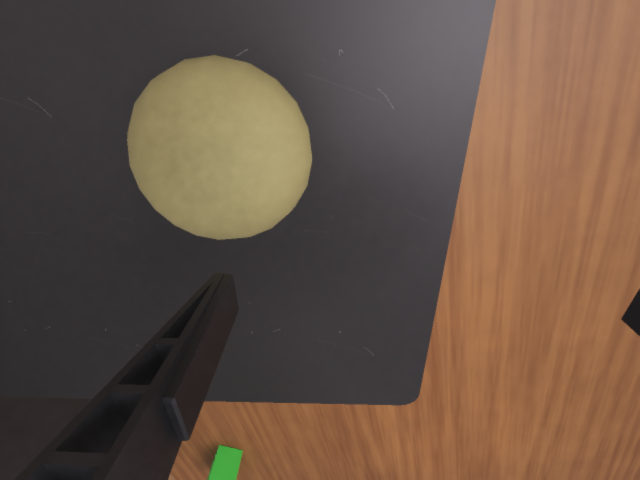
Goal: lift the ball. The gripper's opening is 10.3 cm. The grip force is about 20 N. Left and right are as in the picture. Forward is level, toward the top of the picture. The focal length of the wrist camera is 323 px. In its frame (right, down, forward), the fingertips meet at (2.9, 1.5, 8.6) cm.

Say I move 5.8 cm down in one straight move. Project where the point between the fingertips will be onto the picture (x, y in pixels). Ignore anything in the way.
(394, 206)

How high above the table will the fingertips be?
4.4 cm

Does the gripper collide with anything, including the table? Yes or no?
Yes
